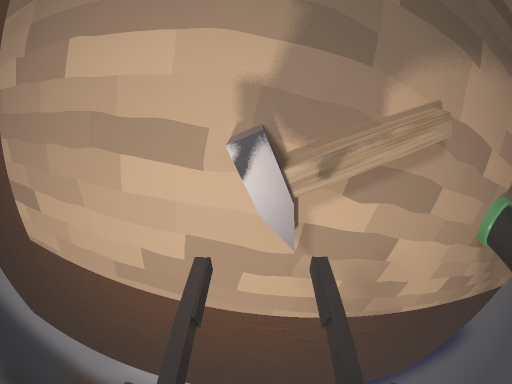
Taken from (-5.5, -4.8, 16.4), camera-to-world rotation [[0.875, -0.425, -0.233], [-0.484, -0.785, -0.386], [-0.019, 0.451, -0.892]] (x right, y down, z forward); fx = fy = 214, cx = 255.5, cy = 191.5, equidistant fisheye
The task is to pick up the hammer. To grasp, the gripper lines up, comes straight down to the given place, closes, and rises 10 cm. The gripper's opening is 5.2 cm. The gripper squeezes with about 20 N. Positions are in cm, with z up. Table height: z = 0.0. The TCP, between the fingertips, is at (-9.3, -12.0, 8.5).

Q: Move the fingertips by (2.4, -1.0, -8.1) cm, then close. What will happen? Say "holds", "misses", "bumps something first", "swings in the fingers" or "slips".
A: bumps something first

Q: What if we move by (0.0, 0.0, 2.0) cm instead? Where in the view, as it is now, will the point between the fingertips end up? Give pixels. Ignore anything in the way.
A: (261, 294)

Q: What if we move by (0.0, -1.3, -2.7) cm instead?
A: (270, 247)

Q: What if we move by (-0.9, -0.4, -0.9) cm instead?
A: (250, 262)

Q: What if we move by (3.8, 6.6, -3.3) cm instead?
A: (264, 103)

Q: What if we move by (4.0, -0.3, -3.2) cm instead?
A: (319, 205)

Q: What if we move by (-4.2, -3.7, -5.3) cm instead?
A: (238, 261)

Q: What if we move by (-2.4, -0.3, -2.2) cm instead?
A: (230, 254)

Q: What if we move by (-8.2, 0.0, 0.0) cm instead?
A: (157, 295)
